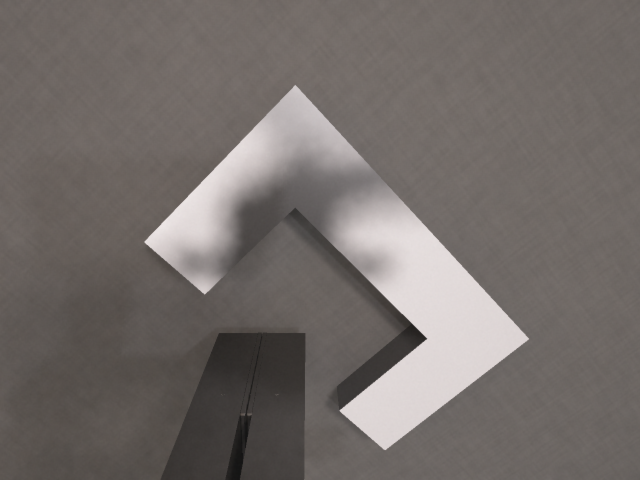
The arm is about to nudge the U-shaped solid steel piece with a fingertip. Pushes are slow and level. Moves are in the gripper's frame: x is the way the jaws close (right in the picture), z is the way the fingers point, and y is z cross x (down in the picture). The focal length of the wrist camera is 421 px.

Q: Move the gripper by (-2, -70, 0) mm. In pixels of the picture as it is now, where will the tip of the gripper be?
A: (247, 89)

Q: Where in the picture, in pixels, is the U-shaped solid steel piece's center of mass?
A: (359, 271)

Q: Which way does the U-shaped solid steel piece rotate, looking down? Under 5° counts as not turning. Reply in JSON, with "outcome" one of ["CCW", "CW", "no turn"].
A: {"outcome": "CW"}
